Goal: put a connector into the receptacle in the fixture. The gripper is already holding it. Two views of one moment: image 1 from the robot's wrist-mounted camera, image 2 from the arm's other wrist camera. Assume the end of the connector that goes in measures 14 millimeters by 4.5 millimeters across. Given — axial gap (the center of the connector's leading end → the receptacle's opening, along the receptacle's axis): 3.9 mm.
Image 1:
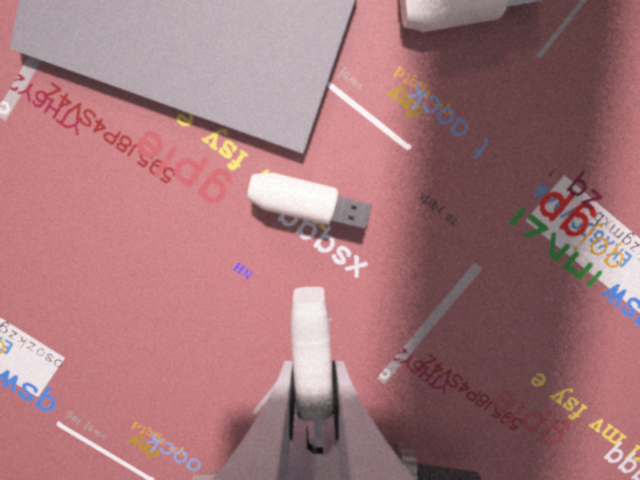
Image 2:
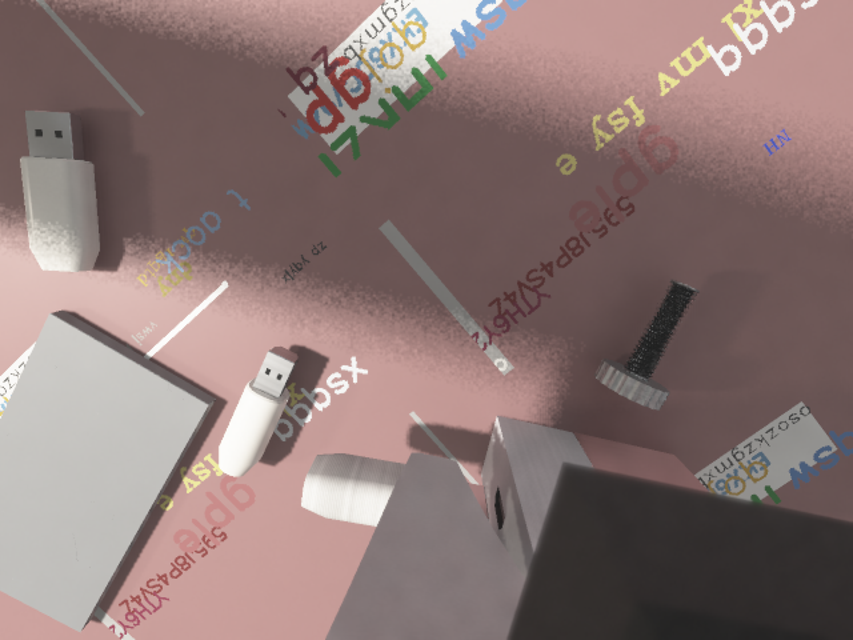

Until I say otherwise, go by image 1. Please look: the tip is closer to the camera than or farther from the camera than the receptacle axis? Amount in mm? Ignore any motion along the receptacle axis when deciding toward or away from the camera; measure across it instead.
3 mm closer

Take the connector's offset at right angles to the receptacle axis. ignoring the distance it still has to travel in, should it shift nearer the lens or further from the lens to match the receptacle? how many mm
further from the lens, 3 mm

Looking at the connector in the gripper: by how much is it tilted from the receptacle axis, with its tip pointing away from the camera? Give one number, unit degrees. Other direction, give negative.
0

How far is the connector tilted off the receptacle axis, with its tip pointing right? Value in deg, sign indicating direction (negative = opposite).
3

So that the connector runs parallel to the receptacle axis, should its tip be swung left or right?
Left

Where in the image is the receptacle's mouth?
[314, 437]

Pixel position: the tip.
[316, 431]

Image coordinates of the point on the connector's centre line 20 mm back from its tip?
[313, 370]

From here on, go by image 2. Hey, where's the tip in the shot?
[485, 509]

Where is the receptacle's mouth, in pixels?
[499, 508]

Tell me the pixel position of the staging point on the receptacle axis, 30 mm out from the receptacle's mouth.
[380, 482]

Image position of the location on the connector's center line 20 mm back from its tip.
[403, 495]

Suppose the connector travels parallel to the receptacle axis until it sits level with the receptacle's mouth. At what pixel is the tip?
[500, 513]

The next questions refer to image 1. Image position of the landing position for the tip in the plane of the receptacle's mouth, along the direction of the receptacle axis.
[316, 443]

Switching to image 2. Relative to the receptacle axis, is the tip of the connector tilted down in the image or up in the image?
Up

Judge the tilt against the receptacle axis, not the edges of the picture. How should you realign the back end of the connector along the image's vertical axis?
Tilt it up
